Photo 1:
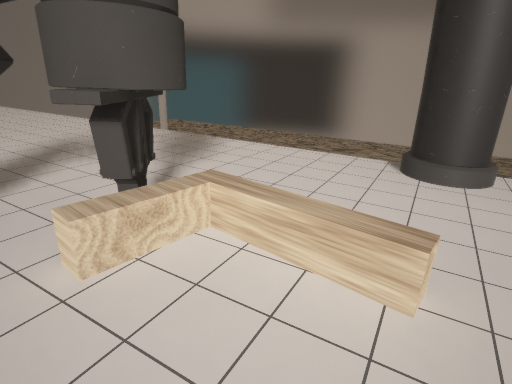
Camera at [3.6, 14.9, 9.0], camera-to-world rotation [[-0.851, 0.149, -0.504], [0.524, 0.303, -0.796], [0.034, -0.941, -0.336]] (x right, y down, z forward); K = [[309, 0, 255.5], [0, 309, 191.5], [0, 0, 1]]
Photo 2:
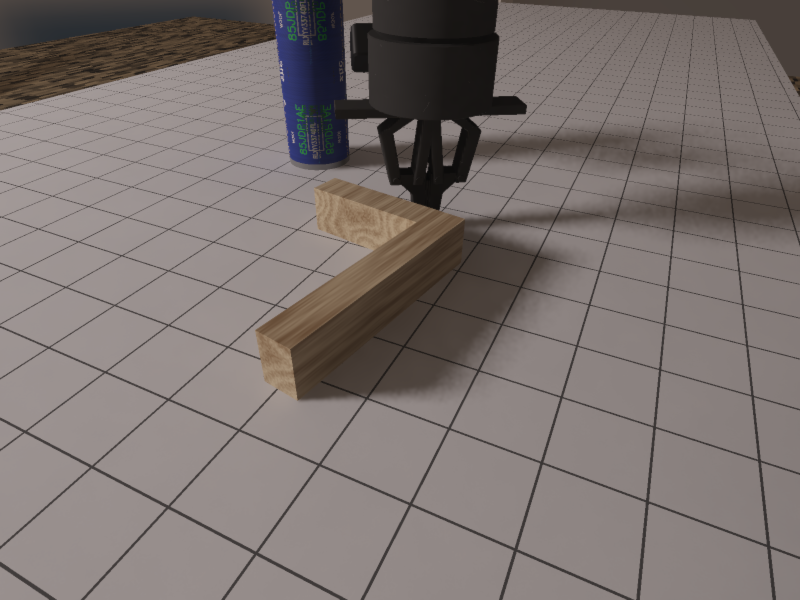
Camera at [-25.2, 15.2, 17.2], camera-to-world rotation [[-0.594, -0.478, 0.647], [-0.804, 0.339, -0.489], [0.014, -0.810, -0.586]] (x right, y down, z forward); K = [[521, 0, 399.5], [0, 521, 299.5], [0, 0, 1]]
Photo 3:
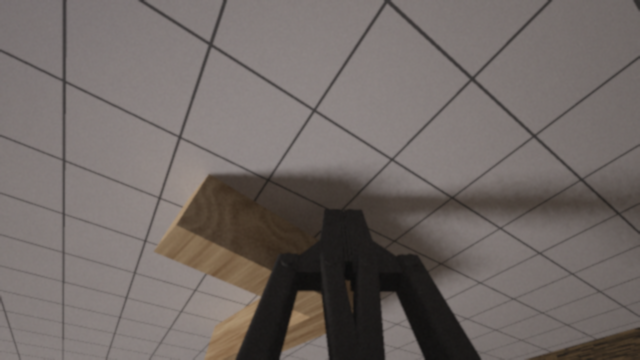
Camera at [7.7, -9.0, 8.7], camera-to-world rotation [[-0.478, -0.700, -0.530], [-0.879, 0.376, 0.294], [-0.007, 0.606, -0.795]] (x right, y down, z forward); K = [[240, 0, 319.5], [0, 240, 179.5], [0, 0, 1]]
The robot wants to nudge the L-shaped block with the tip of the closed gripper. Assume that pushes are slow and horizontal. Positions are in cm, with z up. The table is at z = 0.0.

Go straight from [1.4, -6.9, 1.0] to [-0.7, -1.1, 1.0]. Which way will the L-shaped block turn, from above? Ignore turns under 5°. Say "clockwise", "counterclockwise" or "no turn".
counterclockwise
